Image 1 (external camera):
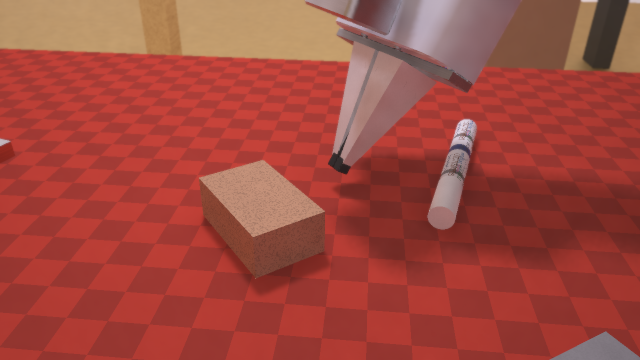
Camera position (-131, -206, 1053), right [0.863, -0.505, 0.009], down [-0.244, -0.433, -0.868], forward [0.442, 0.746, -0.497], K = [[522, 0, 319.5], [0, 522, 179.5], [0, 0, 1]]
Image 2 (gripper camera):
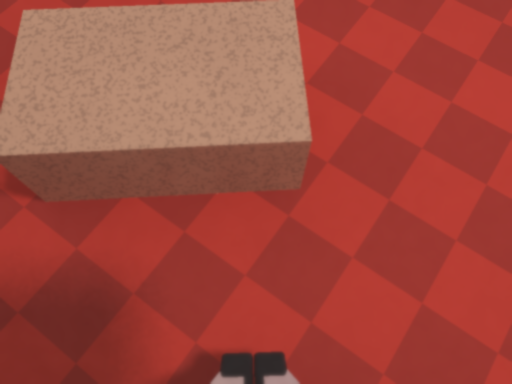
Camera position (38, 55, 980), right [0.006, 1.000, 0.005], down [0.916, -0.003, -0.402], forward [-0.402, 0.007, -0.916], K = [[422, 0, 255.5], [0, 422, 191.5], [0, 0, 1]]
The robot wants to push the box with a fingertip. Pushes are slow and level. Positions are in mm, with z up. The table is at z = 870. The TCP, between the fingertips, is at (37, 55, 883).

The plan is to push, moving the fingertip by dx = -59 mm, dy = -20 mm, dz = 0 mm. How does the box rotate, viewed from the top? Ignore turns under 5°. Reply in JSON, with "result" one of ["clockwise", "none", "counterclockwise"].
{"result": "none"}

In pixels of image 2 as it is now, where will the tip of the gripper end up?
(177, 131)

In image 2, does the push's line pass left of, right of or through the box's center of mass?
Through it
